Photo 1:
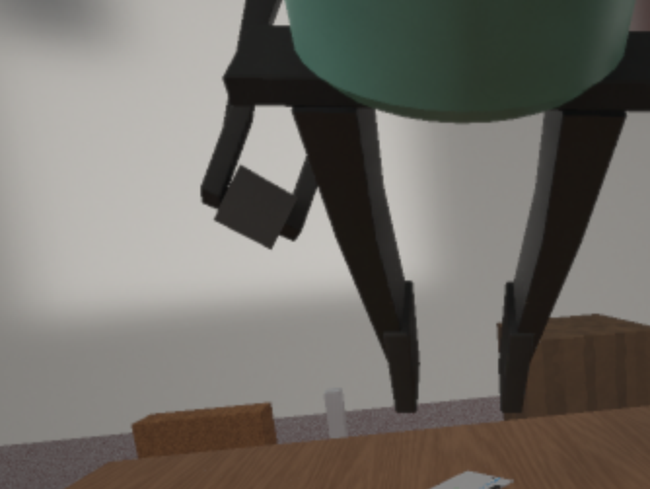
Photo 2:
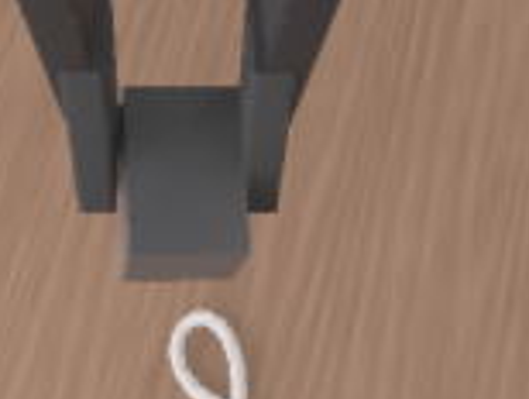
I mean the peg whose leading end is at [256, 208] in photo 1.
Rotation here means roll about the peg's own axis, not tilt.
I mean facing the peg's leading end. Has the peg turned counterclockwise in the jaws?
no
